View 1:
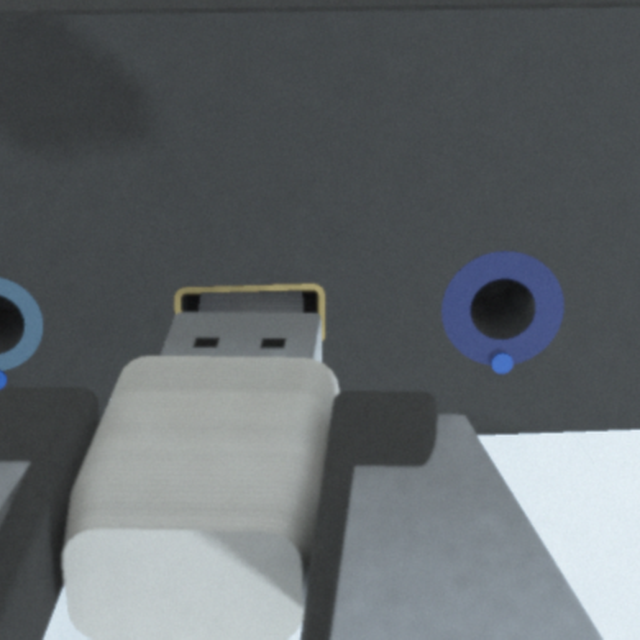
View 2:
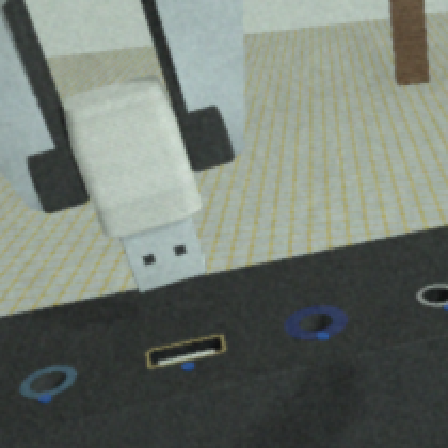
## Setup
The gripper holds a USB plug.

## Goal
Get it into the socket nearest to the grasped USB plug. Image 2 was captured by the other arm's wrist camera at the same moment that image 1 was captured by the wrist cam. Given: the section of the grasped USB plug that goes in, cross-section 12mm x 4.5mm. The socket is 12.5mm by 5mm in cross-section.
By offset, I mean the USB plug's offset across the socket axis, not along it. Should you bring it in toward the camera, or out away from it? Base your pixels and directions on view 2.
In toward the camera
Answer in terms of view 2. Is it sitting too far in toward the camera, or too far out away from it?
Too far out away from it
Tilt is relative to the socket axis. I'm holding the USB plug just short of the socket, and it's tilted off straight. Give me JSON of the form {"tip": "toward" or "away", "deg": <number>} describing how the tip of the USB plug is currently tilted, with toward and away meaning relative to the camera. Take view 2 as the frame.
{"tip": "away", "deg": 3}
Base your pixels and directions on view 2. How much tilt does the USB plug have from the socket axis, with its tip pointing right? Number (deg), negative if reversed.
6
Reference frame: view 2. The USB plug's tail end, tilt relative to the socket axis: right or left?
left
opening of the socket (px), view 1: [250, 316]
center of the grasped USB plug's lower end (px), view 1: [249, 336]
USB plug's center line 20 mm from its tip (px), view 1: [215, 464]
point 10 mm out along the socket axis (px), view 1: [248, 361]
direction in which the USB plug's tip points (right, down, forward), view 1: [0.02, -0.35, 0.94]
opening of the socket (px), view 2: [186, 351]
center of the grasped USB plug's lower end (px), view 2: [173, 276]
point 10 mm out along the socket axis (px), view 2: [175, 300]
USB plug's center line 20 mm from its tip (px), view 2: [139, 174]
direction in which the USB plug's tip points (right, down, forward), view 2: [0.20, 0.89, 0.42]
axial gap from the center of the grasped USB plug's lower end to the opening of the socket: 13 mm
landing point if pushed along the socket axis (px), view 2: [186, 340]
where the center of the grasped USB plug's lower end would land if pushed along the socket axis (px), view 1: [251, 280]
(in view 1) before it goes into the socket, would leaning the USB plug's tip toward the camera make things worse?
yes
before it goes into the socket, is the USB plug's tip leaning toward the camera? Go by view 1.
yes
